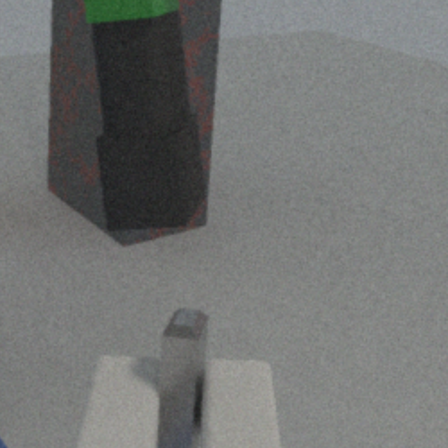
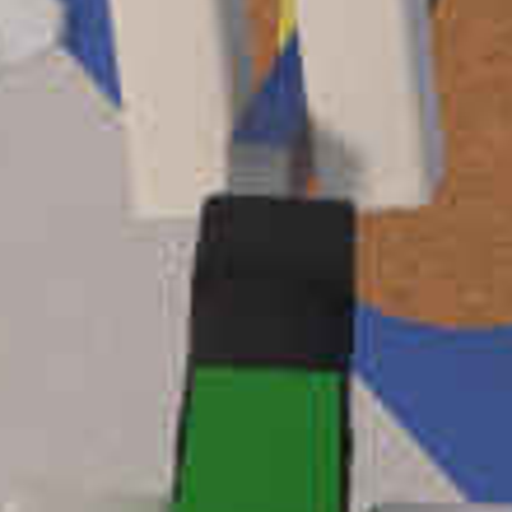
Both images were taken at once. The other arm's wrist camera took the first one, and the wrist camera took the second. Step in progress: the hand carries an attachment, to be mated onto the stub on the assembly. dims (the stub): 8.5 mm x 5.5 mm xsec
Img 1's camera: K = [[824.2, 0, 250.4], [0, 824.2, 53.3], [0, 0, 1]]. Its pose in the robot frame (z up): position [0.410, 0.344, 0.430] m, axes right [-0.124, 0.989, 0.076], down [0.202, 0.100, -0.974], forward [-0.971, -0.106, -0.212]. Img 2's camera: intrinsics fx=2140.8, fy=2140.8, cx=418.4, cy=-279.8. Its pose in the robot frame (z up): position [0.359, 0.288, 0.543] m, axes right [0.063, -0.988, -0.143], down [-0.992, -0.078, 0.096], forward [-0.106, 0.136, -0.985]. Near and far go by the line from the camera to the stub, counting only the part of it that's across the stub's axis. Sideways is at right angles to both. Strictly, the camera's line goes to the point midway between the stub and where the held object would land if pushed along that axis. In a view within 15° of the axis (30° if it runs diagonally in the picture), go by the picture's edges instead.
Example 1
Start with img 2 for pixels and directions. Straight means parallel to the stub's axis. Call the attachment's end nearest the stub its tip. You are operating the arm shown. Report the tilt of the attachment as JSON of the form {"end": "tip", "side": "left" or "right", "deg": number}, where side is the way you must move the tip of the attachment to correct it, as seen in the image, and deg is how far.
{"end": "tip", "side": "right", "deg": 9}
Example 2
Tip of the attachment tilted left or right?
Left
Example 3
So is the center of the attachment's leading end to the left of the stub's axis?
no
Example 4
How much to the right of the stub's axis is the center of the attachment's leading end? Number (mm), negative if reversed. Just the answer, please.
+5.0
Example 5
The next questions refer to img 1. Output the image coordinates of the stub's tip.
(186, 317)
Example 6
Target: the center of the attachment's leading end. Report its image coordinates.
(158, 213)
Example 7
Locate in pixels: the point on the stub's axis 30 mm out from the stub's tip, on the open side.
(199, 125)
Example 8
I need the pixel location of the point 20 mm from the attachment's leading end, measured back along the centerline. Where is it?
(143, 83)
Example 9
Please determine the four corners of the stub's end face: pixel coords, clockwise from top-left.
(181, 308), (199, 310), (191, 326), (173, 324)
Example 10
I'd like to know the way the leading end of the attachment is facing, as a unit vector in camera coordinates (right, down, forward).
[0.10, 0.99, 0.11]
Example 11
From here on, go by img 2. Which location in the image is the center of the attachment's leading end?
(274, 283)
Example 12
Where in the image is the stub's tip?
(251, 196)
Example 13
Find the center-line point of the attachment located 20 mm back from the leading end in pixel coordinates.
(266, 409)
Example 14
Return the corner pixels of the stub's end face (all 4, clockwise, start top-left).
(237, 164), (269, 167), (266, 229), (234, 225)
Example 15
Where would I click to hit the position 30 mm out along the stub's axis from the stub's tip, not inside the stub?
(166, 357)
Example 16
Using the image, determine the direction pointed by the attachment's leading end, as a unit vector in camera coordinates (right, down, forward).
[-0.04, -0.19, 0.98]
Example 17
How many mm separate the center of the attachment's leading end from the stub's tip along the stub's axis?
15.9 mm
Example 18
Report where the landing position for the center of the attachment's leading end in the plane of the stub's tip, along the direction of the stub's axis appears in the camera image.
(311, 203)
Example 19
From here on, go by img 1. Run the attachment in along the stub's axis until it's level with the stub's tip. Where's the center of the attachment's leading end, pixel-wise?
(152, 312)
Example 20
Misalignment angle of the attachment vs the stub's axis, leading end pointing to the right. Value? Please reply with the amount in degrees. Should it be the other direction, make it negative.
+10
